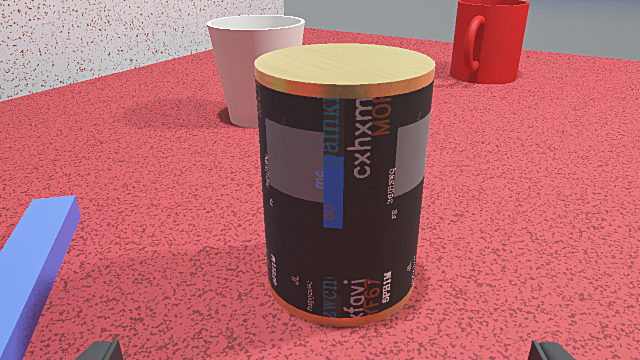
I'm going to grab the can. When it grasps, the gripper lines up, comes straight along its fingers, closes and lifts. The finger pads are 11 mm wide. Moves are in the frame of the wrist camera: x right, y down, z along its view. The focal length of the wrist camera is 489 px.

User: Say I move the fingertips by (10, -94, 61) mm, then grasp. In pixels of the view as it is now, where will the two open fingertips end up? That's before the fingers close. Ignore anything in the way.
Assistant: (210, 61) and (488, 60)

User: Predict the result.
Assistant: It's held firmly, and lifts cleanly.
